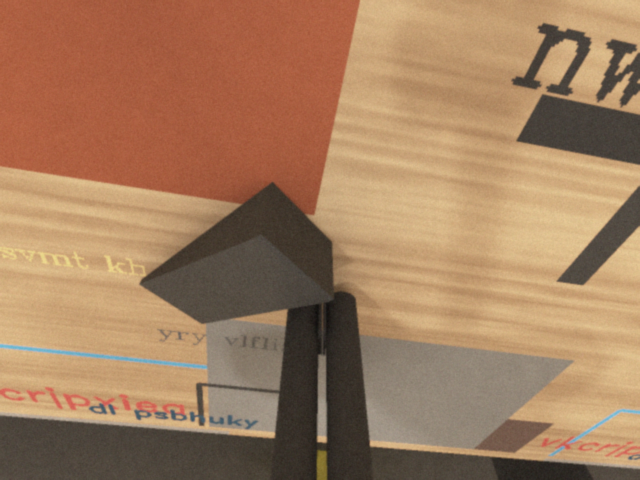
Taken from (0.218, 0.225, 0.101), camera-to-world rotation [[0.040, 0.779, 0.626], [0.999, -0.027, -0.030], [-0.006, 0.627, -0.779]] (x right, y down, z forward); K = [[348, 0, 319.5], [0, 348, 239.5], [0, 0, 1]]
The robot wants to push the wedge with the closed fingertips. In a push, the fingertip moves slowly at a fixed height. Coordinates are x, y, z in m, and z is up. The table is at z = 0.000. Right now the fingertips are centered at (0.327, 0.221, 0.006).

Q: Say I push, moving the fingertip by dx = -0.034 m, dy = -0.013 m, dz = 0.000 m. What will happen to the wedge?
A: It slides, and turns counterclockwise by about 35° (seen from above).

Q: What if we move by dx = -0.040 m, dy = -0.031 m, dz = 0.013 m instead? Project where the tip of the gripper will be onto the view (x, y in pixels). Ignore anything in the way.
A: (219, 248)

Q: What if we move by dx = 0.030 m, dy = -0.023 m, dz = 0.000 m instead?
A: (274, 343)

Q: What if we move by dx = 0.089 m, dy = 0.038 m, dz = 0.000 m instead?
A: (394, 404)
